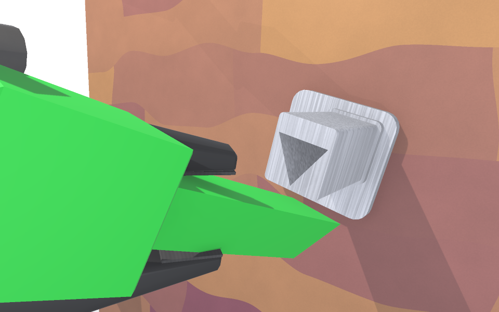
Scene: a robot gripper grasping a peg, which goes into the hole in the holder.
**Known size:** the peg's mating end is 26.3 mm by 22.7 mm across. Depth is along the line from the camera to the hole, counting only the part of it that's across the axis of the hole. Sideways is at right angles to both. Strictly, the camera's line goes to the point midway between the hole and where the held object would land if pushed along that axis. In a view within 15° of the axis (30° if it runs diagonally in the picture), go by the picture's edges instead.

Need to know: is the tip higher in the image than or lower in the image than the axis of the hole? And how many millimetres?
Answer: Lower, 31.1 mm
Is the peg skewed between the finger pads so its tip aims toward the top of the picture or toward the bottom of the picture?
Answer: Down
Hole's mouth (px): (298, 156)
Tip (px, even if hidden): (309, 226)
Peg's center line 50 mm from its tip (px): (226, 211)
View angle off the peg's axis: 32°
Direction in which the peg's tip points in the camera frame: [0.65, 0.24, 0.72]
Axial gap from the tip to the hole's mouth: 14.0 mm
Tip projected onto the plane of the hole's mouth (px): (323, 218)
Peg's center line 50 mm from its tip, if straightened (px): (235, 268)
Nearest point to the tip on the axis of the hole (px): (282, 159)
